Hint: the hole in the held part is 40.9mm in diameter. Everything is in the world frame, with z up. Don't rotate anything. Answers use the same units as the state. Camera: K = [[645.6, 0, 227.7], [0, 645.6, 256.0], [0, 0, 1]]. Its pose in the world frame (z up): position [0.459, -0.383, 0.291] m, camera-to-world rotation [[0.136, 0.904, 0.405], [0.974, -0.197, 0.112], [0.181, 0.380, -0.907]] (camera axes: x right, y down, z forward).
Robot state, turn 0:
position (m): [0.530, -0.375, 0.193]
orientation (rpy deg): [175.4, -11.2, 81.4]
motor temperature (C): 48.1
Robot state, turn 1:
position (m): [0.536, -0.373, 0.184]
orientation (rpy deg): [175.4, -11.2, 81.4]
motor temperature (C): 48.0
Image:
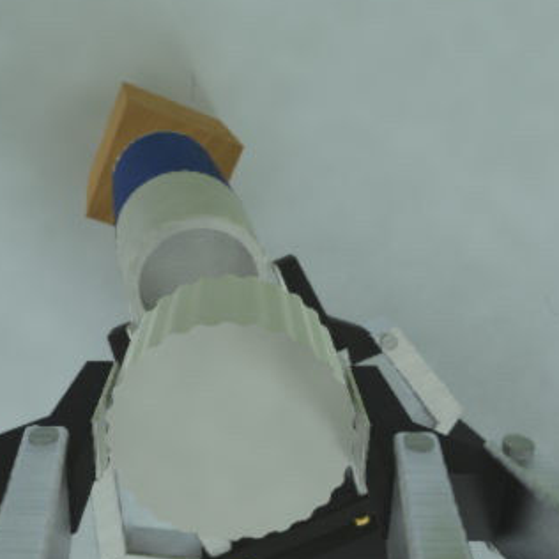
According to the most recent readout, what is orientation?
[175.4, -11.2, 81.4]

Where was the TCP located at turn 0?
[0.530, -0.375, 0.193]
